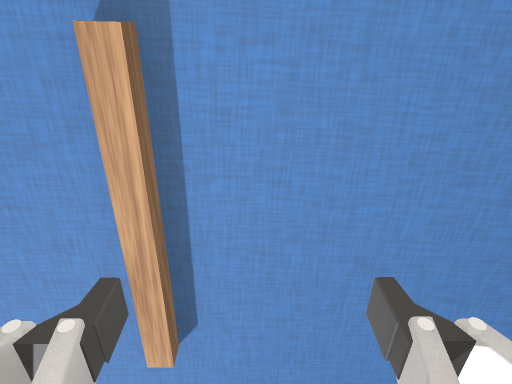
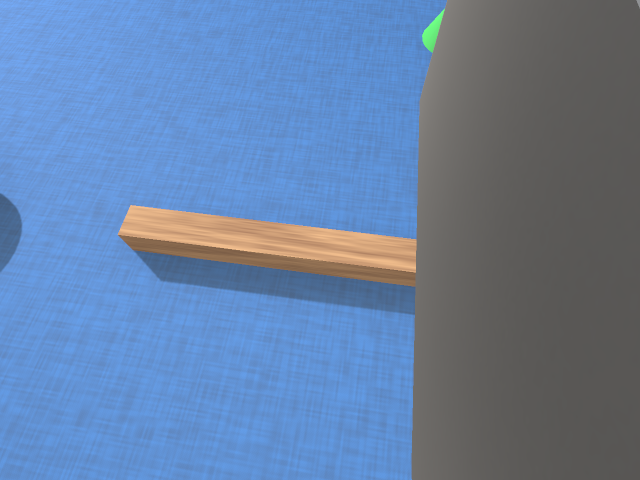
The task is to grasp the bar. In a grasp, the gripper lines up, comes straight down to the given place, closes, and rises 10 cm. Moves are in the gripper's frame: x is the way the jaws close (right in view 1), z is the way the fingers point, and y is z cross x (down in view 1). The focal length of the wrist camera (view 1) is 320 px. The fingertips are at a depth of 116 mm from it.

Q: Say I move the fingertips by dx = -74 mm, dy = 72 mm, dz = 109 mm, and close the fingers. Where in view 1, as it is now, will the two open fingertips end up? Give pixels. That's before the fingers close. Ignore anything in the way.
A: [93, 257] and [210, 257]

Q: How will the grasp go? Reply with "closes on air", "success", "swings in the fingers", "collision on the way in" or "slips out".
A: success
